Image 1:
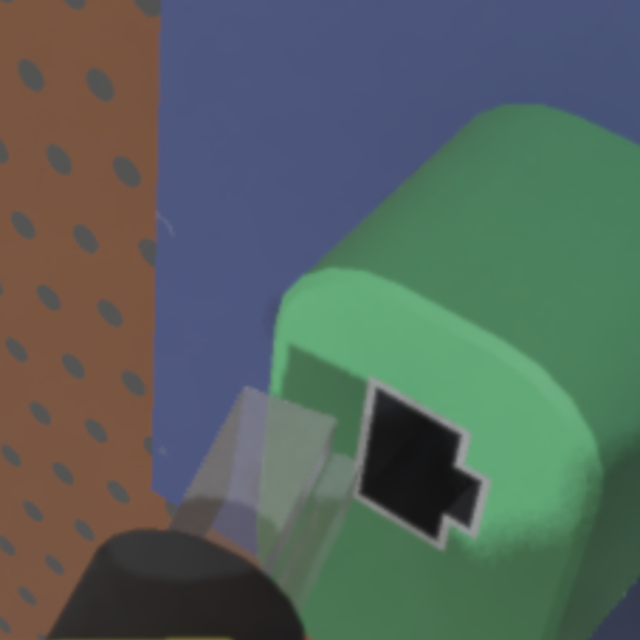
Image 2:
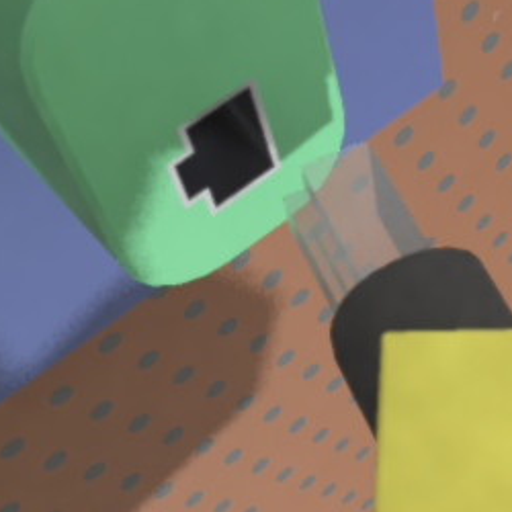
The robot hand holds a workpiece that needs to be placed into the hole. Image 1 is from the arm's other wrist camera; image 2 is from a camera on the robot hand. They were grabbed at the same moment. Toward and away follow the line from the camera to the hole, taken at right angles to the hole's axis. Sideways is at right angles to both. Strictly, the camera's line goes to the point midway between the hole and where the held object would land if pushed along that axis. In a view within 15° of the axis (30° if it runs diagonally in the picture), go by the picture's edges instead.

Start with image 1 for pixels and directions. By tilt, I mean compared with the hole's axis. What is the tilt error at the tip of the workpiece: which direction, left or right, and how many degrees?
Left, 14°
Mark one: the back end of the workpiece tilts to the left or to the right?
right
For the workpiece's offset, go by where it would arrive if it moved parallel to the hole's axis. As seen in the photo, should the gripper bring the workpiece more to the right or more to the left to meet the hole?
It should bring it more to the right.
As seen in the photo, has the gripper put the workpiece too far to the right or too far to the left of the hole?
It has put it too far to the left.
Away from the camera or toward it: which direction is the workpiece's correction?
Away from the camera.
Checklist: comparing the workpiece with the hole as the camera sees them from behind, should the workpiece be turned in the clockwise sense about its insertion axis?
No
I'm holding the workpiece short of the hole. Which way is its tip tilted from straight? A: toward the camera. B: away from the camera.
B
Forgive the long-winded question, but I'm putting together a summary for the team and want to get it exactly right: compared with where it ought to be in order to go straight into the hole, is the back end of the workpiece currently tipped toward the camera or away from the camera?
Toward
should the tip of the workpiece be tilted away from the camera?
no
